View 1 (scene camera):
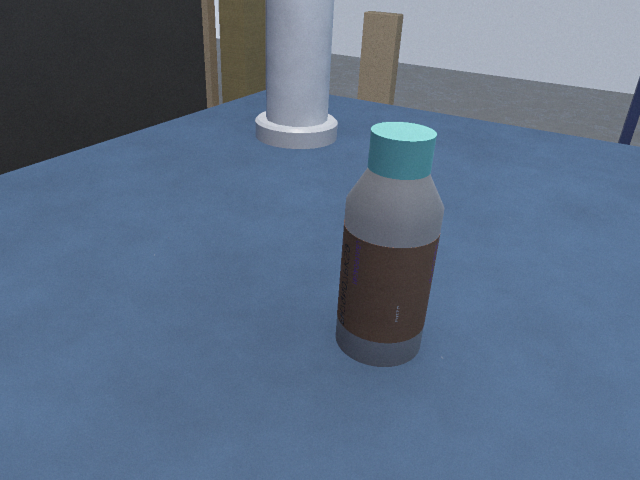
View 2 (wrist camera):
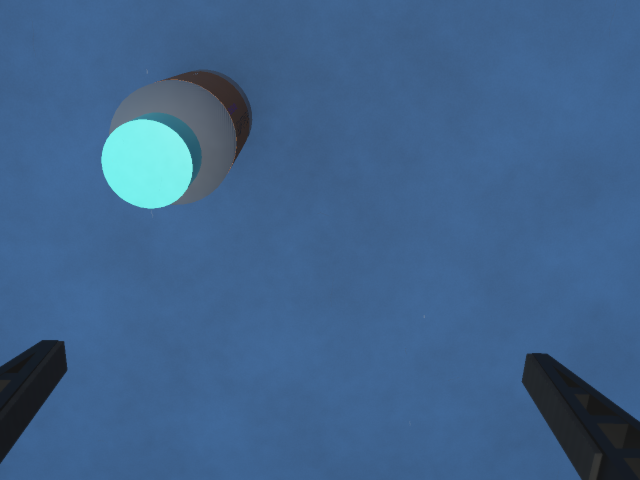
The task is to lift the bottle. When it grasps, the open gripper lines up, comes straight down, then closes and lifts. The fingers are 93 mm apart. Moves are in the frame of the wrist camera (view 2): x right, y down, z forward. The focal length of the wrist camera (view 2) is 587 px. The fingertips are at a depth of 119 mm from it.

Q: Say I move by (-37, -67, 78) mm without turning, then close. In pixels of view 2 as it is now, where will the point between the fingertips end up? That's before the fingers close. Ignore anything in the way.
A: (195, 115)

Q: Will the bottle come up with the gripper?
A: No

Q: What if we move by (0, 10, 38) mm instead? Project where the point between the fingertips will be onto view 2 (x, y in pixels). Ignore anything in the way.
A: (303, 370)

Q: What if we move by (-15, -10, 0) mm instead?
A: (223, 310)

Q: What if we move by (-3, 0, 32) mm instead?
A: (292, 334)

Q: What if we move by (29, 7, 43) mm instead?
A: (407, 353)

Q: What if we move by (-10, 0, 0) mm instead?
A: (249, 361)

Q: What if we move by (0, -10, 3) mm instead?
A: (298, 310)

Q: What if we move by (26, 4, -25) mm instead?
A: (453, 417)
